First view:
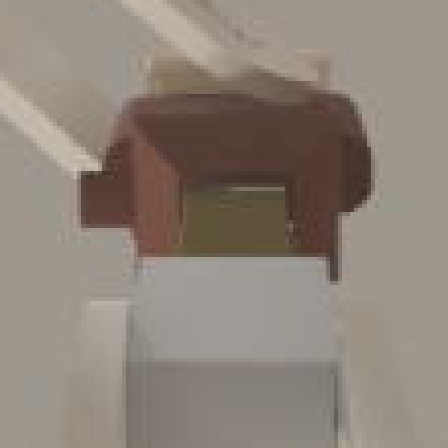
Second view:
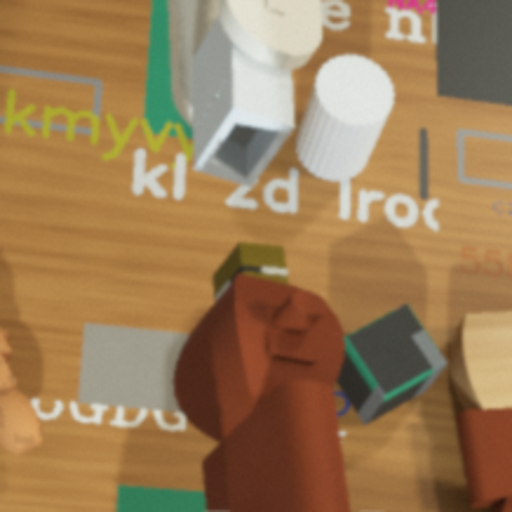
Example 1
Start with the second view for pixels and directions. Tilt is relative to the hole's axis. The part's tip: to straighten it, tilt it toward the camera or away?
Away, by 2°.

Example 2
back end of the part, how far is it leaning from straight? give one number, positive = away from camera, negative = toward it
+2°

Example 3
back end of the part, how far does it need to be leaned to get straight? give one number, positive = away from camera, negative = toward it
-2°

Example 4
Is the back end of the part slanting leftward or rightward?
It slants rightward.

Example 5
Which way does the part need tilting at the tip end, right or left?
Right
